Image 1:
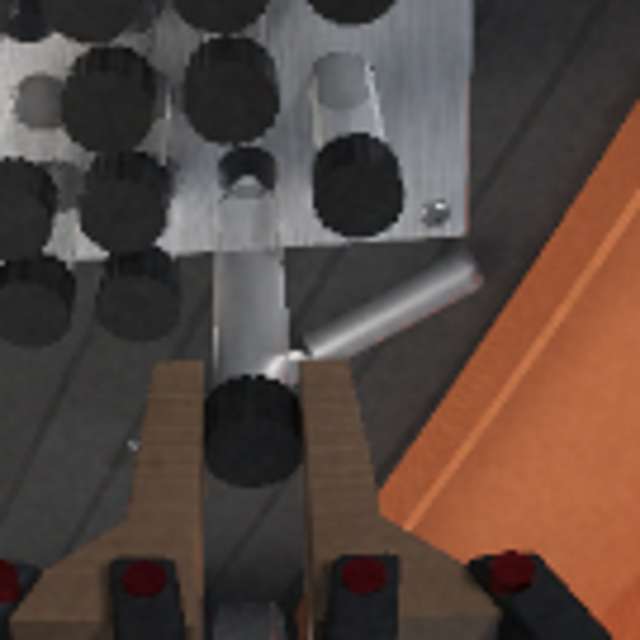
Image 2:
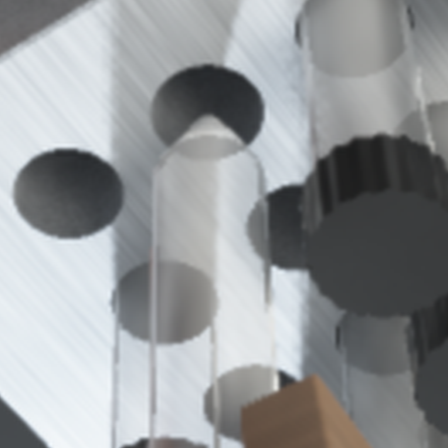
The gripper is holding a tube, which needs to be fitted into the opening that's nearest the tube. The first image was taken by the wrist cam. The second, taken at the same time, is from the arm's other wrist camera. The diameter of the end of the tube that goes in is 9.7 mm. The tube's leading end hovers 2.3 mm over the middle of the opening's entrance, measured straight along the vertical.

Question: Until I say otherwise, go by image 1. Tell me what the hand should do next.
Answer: It's lined up and straight, so slide it straight in.
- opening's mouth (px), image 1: (247, 173)
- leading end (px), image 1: (248, 180)
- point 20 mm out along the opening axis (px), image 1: (248, 245)
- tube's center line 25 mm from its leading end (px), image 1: (249, 275)
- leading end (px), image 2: (208, 127)
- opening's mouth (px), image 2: (207, 113)
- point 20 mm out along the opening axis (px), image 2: (211, 243)
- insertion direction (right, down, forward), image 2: [-0.01, -0.57, 0.82]
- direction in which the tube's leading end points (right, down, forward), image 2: [0.00, -0.57, 0.82]
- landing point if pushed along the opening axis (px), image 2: (207, 113)
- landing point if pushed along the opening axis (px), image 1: (247, 173)
